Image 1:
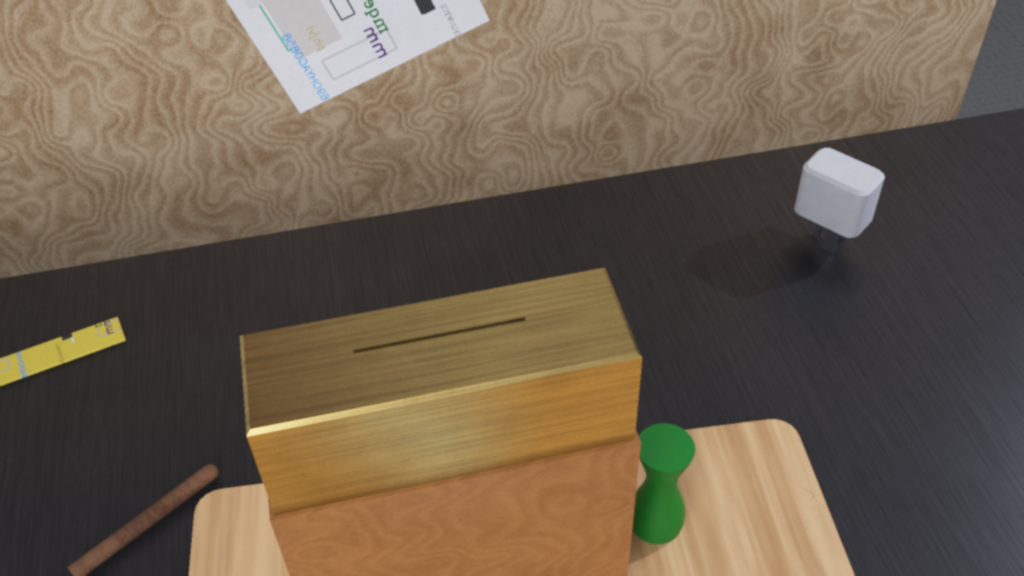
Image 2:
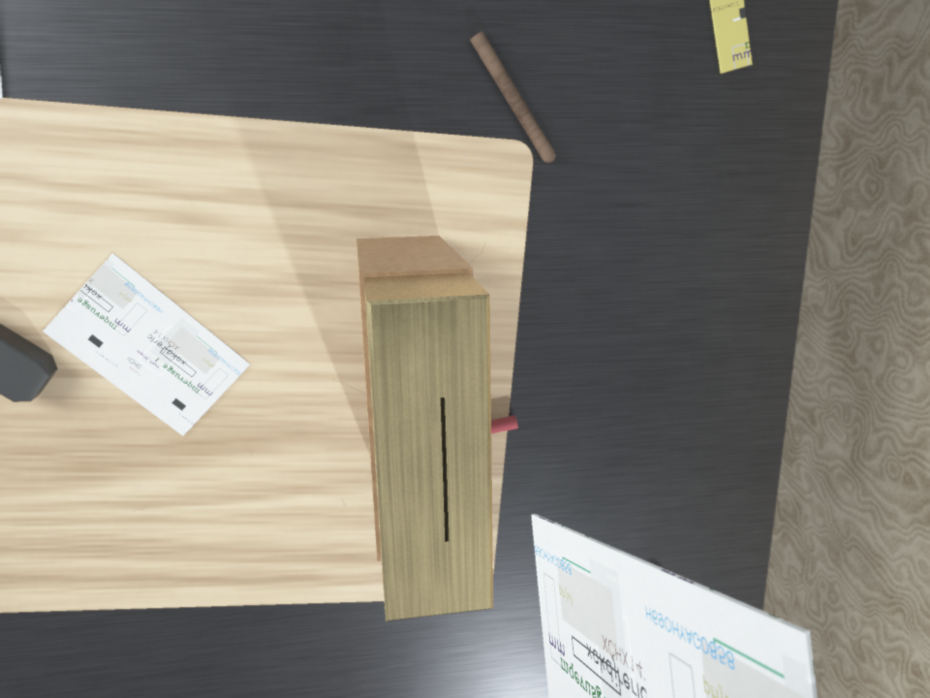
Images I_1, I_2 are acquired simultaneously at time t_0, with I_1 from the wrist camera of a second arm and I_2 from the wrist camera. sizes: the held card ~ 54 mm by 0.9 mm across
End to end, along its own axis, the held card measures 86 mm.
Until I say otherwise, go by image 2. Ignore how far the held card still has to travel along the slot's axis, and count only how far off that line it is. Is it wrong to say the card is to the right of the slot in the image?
No
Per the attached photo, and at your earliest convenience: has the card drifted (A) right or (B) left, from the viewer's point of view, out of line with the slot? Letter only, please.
A
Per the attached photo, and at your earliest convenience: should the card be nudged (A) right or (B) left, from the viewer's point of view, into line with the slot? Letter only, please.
B
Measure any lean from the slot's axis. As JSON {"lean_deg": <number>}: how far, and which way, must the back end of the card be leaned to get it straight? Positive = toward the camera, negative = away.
{"lean_deg": -17}
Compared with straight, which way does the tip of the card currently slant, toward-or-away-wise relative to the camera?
Away from the camera
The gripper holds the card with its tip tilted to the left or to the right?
The tip is tilted to the left.
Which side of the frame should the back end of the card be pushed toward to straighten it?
Left
